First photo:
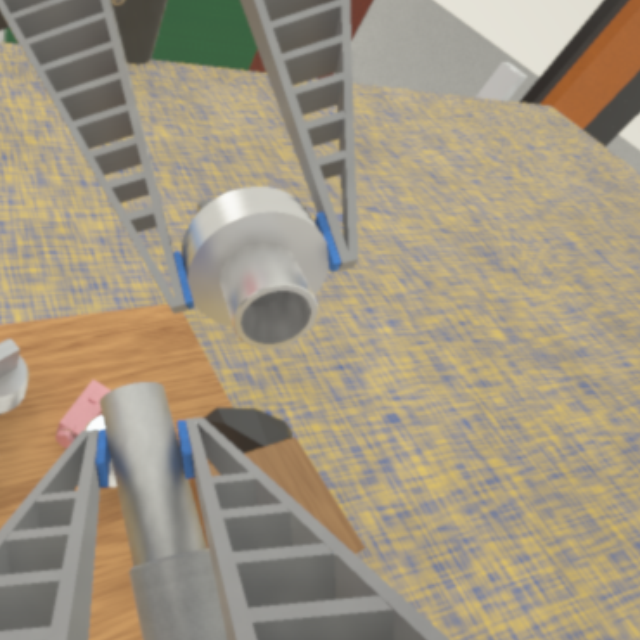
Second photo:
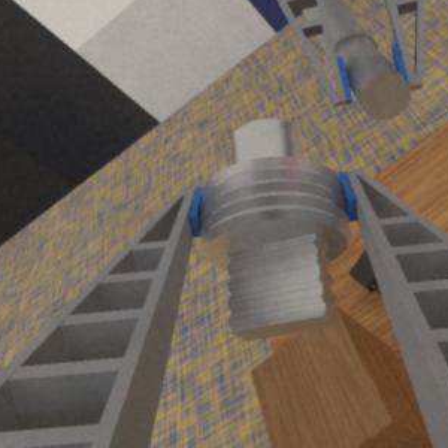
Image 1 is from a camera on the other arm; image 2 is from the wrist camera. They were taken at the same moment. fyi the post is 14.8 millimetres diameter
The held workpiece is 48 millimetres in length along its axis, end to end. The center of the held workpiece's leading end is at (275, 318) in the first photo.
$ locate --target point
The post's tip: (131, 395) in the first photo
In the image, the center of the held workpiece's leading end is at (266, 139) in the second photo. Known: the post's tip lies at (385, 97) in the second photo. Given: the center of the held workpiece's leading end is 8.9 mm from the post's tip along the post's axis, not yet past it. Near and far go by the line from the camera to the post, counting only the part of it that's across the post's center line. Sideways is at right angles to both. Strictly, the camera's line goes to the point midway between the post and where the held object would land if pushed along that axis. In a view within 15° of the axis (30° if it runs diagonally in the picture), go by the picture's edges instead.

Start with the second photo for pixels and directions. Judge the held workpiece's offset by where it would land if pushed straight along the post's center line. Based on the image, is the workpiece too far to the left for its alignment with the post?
Yes
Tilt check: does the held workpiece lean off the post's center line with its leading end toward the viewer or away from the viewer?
Toward
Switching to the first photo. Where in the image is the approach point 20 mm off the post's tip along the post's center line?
(113, 318)
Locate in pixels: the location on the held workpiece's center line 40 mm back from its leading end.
(239, 227)
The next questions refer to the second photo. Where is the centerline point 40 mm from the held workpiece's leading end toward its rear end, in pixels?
(280, 288)
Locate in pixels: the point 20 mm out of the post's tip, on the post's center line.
(410, 132)
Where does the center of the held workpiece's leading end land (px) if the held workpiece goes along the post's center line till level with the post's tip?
(264, 123)
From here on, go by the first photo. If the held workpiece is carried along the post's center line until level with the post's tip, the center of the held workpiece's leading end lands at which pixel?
(289, 353)
